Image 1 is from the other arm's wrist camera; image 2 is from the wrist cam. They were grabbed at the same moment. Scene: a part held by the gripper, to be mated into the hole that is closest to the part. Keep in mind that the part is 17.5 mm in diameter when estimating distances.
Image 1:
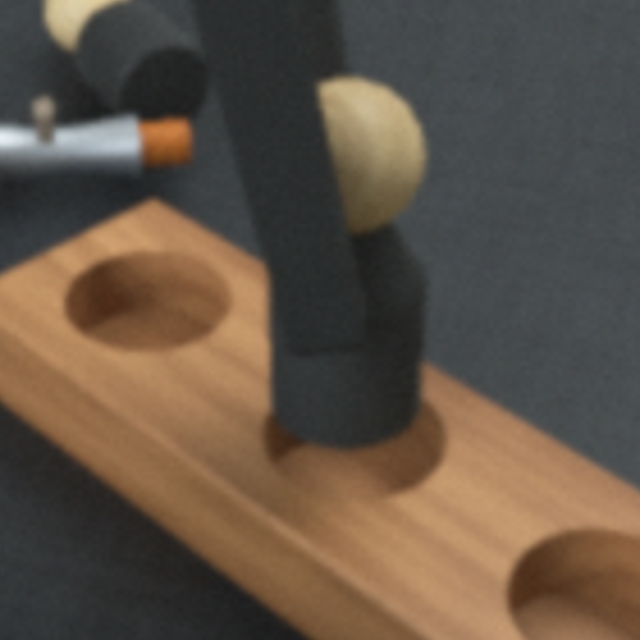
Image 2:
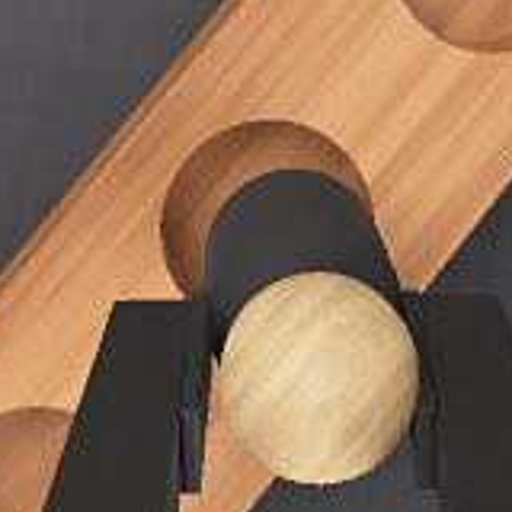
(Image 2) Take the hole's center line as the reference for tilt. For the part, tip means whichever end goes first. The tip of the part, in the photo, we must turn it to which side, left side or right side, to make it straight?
left

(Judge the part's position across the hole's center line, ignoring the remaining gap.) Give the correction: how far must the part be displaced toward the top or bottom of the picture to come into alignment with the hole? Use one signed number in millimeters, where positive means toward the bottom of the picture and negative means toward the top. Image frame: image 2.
-1.2 mm

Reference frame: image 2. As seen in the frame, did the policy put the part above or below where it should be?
Below

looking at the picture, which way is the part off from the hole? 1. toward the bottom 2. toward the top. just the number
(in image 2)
1

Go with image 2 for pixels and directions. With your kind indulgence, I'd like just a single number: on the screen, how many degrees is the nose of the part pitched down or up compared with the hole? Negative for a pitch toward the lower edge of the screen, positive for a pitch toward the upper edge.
+2°

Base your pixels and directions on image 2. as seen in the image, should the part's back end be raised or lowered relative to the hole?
it should be raised.

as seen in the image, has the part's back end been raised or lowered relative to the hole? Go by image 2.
it's been lowered.

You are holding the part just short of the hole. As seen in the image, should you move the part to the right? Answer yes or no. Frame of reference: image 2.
No
